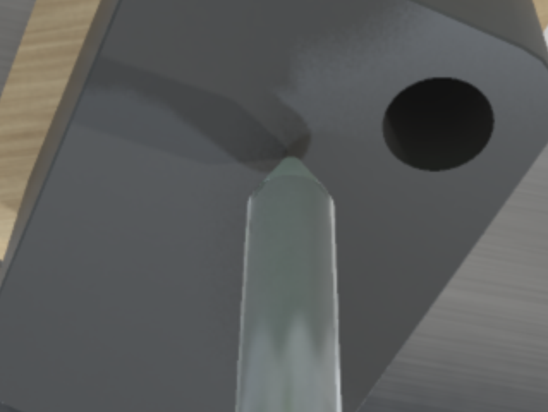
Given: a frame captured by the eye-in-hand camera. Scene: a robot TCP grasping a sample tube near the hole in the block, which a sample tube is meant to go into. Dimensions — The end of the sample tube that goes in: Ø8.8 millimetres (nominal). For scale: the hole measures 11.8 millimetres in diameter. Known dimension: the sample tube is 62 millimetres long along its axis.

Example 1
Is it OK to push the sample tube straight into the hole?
Not yet. Shift the sample tube 1.58 cm to the right and 0.25 cm nearer to the camera. Then guide it straight in.
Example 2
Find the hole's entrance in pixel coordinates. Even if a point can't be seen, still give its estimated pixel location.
(438, 125)
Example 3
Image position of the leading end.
(291, 165)
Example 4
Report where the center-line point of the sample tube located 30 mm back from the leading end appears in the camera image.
(288, 362)
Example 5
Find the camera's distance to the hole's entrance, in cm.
13.1 cm
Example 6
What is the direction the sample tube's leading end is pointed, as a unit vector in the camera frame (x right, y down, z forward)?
[0.02, -0.62, 0.78]
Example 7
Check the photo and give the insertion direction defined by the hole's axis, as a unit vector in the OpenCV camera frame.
[0.03, -0.61, 0.79]
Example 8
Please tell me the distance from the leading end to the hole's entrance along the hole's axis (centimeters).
0.18 cm
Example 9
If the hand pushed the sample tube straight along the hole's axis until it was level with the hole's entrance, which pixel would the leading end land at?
(291, 155)
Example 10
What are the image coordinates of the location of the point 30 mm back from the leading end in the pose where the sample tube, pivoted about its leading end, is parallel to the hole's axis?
(287, 358)
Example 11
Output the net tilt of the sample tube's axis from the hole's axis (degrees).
0.9°
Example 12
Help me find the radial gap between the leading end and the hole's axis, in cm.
1.60 cm
